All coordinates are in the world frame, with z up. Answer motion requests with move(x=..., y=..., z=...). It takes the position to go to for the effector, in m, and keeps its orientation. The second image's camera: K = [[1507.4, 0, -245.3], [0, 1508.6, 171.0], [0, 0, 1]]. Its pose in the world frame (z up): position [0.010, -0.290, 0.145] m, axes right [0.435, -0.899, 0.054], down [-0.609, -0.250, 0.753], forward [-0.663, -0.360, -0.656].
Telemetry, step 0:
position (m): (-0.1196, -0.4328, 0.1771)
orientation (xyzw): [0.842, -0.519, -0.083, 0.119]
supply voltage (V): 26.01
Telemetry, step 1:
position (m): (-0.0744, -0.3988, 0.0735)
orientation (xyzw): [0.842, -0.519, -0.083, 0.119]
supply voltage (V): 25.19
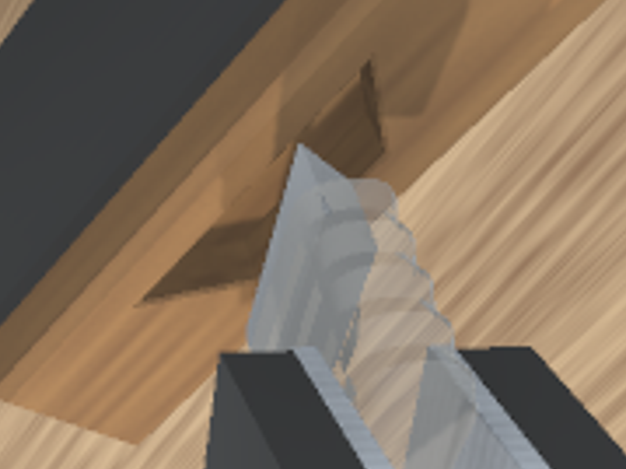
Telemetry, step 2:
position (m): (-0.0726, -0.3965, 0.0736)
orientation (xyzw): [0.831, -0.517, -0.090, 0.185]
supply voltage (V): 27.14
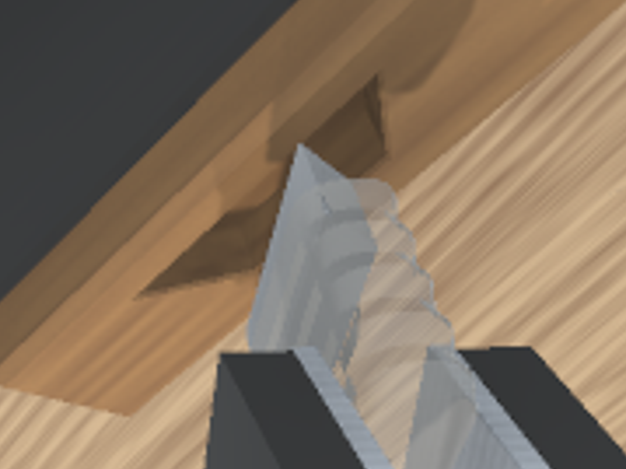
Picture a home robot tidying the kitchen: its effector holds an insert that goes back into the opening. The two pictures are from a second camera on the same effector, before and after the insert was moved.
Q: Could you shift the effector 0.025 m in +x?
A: move(x=-0.0476, y=-0.3965, z=0.0736)
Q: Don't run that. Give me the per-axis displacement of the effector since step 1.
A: (0.0018, 0.0023, 0.0001)
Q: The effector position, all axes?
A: (-0.0726, -0.3965, 0.0736)
